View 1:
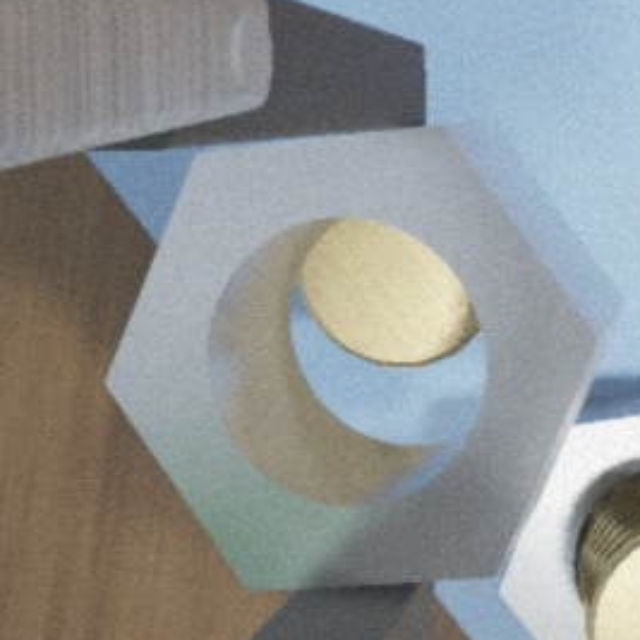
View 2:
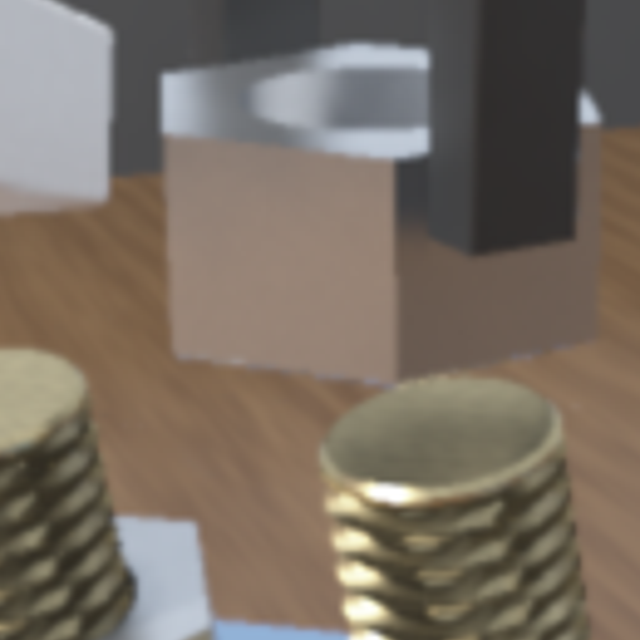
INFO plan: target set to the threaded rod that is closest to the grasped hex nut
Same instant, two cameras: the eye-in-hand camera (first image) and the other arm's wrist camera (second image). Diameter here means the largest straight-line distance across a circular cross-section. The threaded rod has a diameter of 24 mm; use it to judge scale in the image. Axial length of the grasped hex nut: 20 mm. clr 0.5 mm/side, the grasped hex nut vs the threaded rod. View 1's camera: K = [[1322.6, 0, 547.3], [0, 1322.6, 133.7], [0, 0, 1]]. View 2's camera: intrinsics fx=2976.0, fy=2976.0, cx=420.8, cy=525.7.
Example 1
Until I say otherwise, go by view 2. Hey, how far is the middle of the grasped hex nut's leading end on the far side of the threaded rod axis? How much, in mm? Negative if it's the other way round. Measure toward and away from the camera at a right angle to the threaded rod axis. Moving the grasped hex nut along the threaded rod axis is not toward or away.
4

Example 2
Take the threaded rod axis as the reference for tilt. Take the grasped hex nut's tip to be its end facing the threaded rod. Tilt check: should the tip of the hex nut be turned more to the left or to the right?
right

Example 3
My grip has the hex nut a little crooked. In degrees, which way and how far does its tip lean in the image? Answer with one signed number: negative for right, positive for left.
8°

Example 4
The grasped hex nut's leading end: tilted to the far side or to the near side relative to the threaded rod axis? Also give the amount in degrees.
8 degrees to the near side

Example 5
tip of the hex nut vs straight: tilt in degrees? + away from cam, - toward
-8°
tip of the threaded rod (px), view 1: (401, 262)
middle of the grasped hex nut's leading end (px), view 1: (408, 322)
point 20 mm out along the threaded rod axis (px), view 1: (380, 276)
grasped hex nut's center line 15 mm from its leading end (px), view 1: (363, 350)
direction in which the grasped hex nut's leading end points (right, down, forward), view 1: [0.17, -0.03, 0.99]
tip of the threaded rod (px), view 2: (439, 431)
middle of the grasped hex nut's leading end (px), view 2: (377, 311)
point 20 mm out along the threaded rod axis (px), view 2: (409, 239)
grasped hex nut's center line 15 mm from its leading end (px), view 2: (375, 155)
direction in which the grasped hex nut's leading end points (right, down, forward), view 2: [0.01, 0.93, 0.37]
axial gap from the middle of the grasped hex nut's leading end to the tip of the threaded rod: 11 mm
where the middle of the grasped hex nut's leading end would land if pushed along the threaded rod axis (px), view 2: (394, 419)
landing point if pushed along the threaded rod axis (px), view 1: (418, 310)

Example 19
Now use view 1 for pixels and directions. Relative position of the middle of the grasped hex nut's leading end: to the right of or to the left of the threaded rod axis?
right

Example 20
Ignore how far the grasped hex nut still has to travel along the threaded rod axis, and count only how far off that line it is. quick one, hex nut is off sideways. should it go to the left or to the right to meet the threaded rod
to the left
